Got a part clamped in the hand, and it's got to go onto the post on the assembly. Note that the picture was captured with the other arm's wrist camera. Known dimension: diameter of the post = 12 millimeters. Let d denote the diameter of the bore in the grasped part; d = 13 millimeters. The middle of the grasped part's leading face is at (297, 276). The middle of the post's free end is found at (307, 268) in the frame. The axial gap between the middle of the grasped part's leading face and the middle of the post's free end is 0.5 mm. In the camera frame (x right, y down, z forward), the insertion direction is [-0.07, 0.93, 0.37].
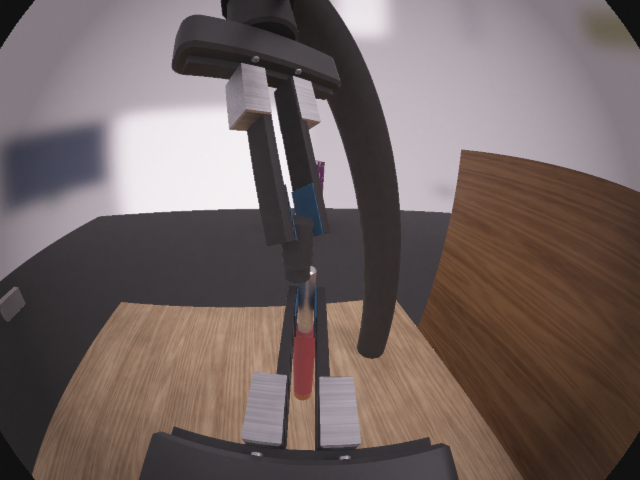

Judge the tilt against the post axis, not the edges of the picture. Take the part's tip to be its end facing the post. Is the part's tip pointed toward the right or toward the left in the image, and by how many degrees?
Toward the right, 2°

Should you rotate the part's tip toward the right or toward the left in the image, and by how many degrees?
Toward the left, 2°

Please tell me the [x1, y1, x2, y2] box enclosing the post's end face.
[300, 265, 314, 272]

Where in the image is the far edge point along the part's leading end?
(298, 270)

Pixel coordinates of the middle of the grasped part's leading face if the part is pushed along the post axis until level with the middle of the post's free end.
(297, 277)

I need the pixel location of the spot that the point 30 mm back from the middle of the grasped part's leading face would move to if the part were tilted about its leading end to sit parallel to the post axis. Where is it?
(299, 232)

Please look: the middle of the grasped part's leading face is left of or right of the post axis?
Left

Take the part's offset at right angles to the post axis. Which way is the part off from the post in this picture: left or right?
left

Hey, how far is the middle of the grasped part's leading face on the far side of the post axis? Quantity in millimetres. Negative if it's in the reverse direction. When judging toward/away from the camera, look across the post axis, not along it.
-12.2

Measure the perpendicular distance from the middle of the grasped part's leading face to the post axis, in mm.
13.8 mm
